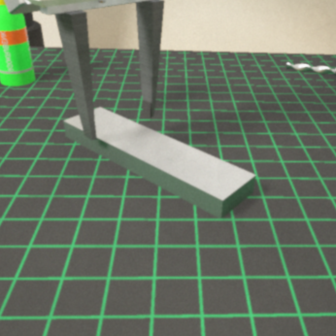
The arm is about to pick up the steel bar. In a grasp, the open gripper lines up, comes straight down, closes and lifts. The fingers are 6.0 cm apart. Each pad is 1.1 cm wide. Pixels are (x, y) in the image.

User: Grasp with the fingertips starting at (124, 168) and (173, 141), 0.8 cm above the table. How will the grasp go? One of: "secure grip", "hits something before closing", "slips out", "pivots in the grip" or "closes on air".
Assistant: secure grip
